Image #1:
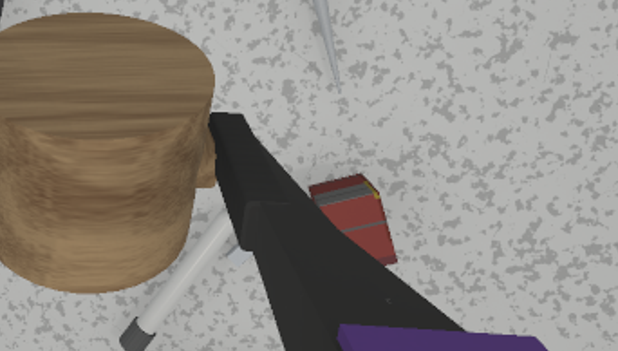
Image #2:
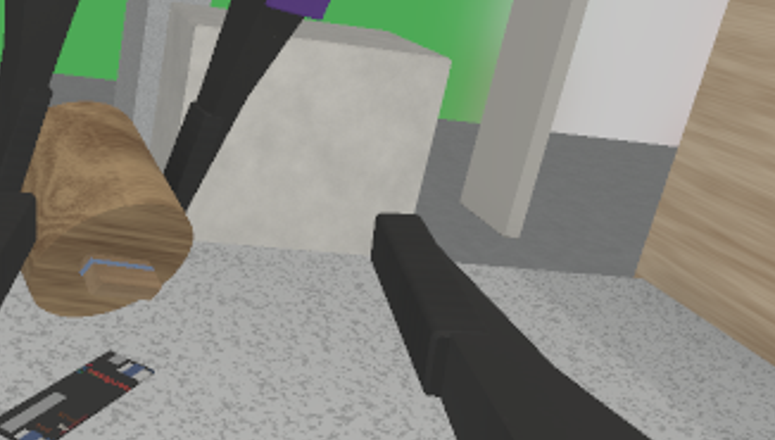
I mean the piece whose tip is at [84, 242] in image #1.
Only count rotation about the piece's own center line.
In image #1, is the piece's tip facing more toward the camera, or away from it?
away
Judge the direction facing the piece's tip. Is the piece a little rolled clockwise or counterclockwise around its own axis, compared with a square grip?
clockwise
